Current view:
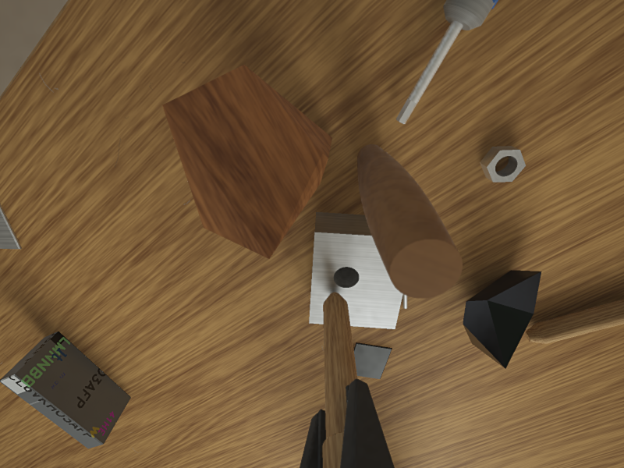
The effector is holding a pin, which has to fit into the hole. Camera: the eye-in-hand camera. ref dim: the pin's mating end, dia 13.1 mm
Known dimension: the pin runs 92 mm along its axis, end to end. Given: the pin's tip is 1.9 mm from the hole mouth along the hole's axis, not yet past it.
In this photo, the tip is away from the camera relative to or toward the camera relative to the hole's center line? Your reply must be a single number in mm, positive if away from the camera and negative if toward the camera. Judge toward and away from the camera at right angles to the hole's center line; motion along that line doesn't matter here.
11.0
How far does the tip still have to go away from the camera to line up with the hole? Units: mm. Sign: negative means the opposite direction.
-11.0
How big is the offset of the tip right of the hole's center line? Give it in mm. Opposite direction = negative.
-7.0
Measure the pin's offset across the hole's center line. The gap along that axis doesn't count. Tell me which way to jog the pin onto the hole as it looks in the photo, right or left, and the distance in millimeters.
Right, 7.0 millimeters
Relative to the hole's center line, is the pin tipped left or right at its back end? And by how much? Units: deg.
1 degree right
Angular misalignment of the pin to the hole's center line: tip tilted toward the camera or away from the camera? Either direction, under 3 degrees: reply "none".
none
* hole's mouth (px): (346, 277)
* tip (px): (334, 296)
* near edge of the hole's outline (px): (345, 266)
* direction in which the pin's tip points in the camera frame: [0.02, -0.43, 0.90]
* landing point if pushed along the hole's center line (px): (334, 294)
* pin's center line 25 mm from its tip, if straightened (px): (335, 330)
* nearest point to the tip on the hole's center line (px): (346, 279)
